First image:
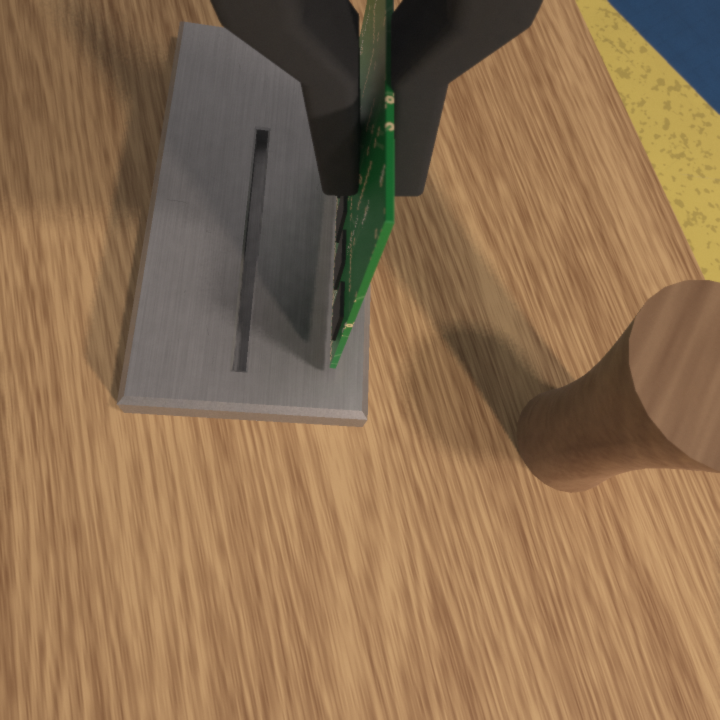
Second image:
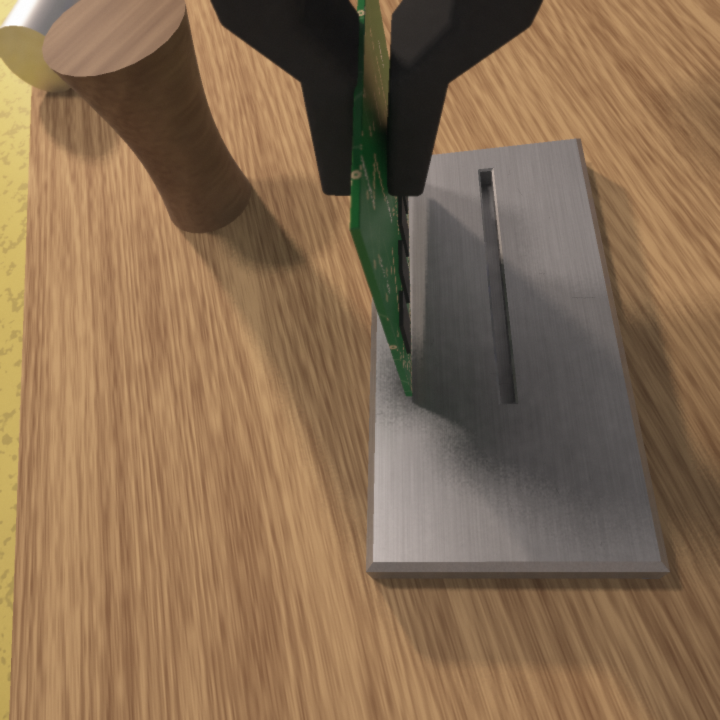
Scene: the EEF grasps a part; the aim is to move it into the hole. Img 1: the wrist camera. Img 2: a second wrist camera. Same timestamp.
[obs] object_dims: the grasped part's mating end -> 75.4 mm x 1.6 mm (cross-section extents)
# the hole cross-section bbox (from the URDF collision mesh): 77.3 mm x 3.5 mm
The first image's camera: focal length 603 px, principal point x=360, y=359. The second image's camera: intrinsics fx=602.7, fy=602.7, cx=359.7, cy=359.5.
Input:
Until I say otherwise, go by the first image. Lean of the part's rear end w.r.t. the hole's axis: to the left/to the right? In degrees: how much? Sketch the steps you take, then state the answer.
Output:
Leading end at x=337, y=243
50 mm back along its center line: x=372, y=112
If it were straight, that would be at x=366, y=119
The difference has a component of 5.4 px to the right
At about 4.86 px/mm, that's 5.4 / 4.86 = 1.1 mm
Its rear end leans asin(1.1 / 50) = 1° that way, so its leading end points to the left
Final answer: Right, 1 degree

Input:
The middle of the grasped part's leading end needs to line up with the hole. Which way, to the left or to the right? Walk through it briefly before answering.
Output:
Leading end at x=337, y=243, hole at x=251, y=240
Gap along the axis ≈ 3.9 mm
Pushed straight in, it lands at x=335, y=250
Its miss has a component of 84.7 px to the right
Scale that way ≈ 3.54 px/mm
Offset = 84.7 / 3.54 = 23.9 mm
Final answer: Left

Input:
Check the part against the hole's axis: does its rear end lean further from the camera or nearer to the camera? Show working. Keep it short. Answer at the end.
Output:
If it were straight, the part would be seen about 31° from end-on
It's seen about 33° from end-on
Its rear end leans 33 - 31 = 2° further from the camera, so its leading end points nearer to the camera
Final answer: Further

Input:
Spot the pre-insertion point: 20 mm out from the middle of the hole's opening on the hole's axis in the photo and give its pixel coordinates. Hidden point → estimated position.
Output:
x=250, y=199

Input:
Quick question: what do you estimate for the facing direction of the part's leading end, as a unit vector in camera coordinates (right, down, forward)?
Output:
[-0.18, 0.36, 0.92]

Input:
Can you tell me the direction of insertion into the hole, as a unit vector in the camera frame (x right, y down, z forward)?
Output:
[-0.15, 0.32, 0.93]

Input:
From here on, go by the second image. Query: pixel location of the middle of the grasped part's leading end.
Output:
x=407, y=270

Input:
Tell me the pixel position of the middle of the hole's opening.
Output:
x=495, y=273

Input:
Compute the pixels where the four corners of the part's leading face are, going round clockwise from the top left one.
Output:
x=402, y=170, x=408, y=170, x=412, y=390, x=406, y=390

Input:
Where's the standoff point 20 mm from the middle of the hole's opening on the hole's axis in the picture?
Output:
x=497, y=224

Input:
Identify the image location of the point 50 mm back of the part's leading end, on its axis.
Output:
x=375, y=130

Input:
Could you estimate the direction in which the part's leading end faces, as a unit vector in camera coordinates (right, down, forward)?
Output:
[0.20, 0.43, 0.88]

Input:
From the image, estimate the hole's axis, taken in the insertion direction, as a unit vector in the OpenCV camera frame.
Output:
[0.17, 0.47, 0.87]

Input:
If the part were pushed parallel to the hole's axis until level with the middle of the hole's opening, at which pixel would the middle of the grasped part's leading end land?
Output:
x=408, y=278

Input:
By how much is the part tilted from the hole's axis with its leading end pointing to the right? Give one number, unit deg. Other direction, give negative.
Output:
+1
